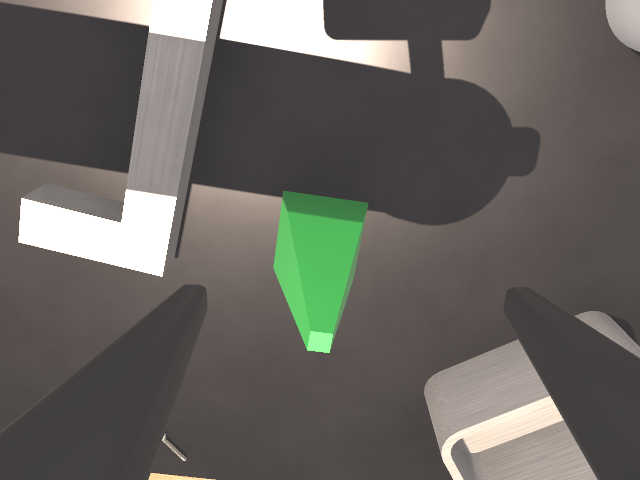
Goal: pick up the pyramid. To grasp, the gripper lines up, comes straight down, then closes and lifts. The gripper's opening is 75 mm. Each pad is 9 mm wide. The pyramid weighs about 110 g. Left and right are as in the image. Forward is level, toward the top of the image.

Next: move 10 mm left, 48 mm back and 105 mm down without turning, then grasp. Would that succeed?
Yes
